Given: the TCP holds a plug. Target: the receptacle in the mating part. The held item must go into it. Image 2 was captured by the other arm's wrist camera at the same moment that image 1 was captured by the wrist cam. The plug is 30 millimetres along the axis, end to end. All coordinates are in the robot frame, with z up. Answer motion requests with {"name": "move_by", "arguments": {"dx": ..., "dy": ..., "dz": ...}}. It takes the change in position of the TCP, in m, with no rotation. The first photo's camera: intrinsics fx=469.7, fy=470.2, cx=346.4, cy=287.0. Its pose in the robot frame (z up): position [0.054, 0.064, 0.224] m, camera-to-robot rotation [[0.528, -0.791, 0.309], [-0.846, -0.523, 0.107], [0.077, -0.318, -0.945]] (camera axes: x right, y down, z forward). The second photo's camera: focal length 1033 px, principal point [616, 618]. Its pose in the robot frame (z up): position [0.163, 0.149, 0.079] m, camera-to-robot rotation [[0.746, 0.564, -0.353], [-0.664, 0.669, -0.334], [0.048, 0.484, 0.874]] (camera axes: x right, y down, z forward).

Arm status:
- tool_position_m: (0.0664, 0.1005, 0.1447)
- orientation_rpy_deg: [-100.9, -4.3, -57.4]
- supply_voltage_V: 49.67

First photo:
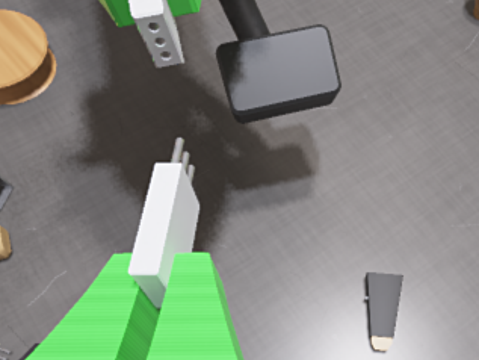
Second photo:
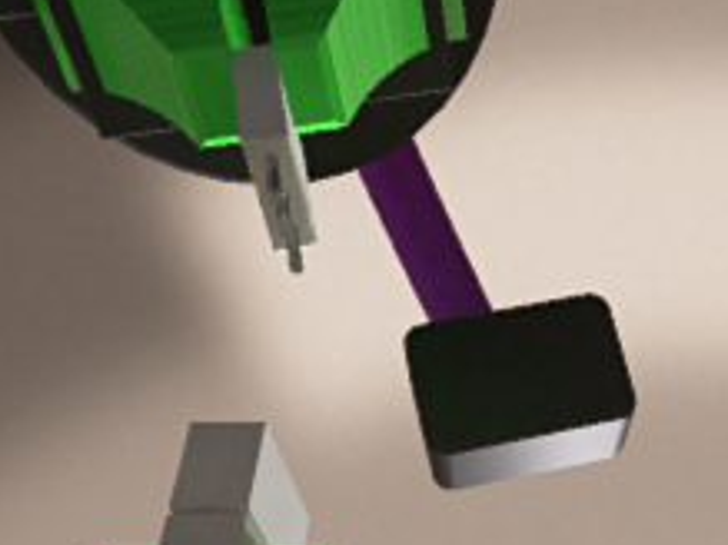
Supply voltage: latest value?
49.67 V
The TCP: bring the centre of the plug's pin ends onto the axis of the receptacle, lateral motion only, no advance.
{"name": "move_by", "arguments": {"dx": -0.0001, "dy": 0.0001, "dz": 0.0035}}
